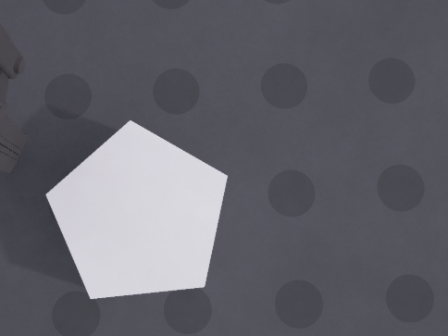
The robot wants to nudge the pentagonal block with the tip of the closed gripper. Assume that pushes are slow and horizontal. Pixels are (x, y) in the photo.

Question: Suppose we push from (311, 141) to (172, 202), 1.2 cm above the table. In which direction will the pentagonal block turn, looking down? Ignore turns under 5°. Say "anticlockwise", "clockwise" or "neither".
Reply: neither
